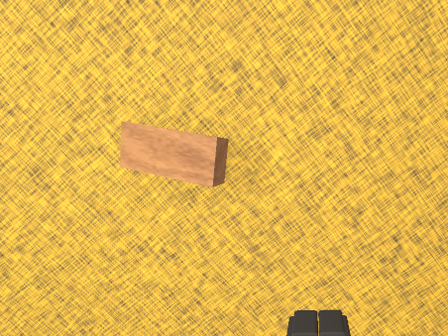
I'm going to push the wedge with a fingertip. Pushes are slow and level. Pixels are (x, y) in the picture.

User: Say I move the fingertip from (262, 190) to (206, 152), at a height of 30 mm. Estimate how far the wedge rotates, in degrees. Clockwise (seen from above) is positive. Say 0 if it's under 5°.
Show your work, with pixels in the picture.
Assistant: In the picture, it goes mostly left.
The center of mass is at (184, 155). Projected to the push's height, it's at (176, 155).
The push's line passes above the center of mass.
Pushing left, above the center of mass, turns it counterclockwise.
Answer: -12
